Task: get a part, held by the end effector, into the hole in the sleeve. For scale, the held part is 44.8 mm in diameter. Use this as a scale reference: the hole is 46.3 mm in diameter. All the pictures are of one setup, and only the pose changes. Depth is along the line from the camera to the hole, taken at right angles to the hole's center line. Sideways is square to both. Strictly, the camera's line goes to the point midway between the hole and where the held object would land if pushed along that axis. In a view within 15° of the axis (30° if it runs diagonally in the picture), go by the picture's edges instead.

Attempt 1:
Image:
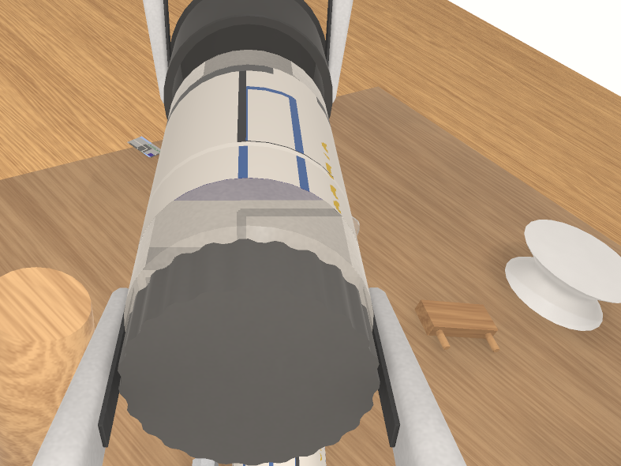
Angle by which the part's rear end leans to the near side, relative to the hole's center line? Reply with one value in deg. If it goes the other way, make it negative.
0

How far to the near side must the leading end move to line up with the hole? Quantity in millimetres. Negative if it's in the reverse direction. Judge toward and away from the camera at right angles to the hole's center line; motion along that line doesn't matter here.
0

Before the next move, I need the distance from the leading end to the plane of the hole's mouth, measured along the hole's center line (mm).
17 mm

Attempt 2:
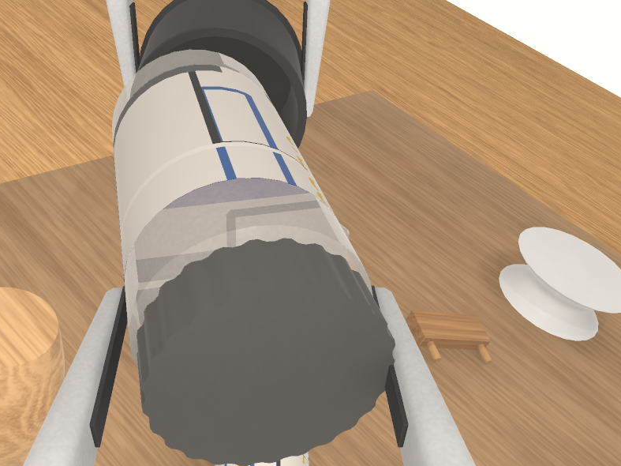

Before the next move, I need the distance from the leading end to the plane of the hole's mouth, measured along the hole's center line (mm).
7 mm

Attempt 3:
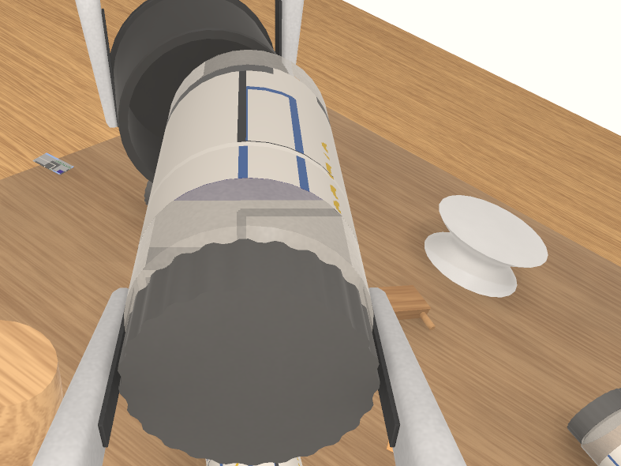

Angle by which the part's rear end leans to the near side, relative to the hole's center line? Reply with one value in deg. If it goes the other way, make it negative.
5

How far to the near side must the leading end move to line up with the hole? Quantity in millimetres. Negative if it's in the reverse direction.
4

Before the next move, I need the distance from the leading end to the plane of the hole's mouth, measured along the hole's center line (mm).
4 mm

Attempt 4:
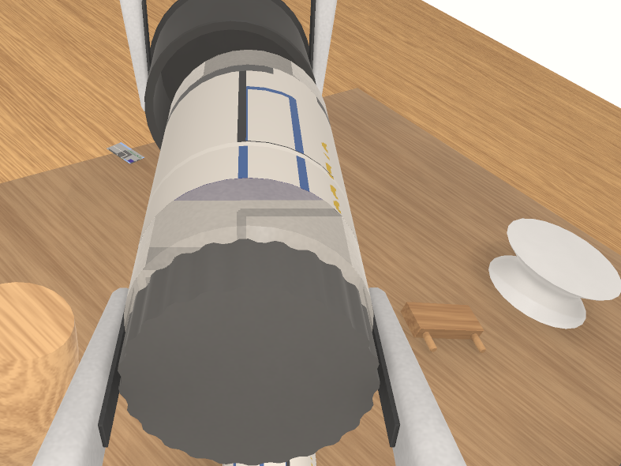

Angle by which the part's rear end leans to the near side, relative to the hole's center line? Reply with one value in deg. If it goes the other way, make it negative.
0

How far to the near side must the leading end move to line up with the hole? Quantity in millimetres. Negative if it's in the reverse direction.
1

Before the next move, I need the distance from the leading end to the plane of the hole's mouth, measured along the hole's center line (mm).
11 mm

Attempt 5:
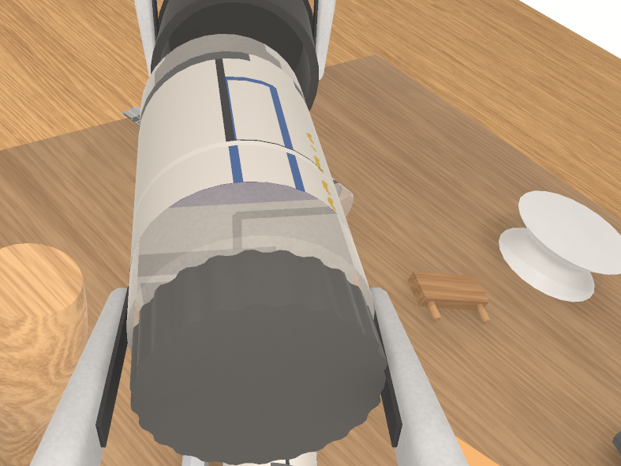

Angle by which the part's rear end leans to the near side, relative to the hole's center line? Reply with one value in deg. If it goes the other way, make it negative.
-1

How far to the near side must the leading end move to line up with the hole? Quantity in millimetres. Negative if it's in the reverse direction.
-1

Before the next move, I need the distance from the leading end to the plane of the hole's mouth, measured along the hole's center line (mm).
23 mm

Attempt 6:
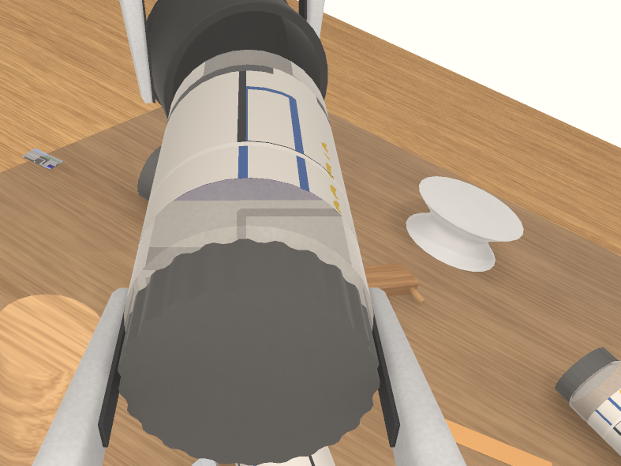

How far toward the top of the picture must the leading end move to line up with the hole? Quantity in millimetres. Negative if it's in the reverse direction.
3

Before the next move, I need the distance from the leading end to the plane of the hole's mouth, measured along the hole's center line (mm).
17 mm

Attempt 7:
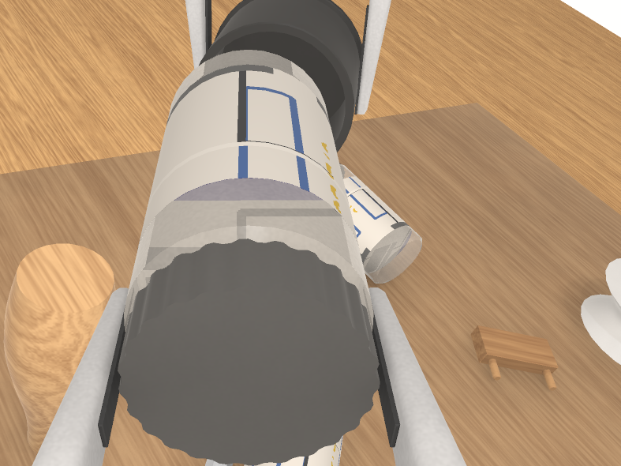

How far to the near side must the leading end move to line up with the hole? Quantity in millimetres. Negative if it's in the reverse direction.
-2

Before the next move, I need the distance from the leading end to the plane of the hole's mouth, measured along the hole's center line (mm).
23 mm

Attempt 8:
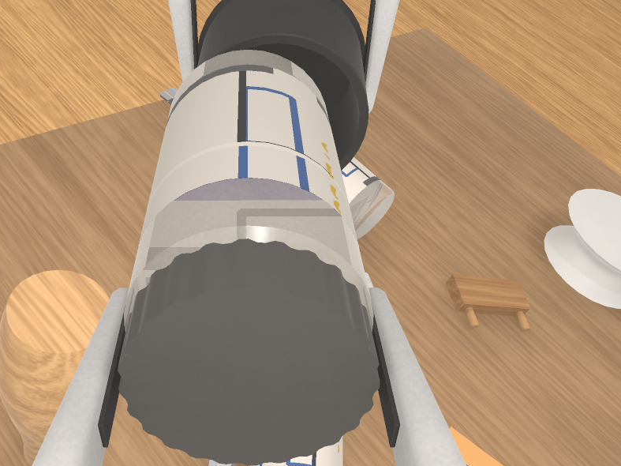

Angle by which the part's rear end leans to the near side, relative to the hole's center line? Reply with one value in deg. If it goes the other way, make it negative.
7

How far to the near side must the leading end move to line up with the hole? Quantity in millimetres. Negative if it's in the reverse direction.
1

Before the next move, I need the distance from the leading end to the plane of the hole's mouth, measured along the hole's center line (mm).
3 mm
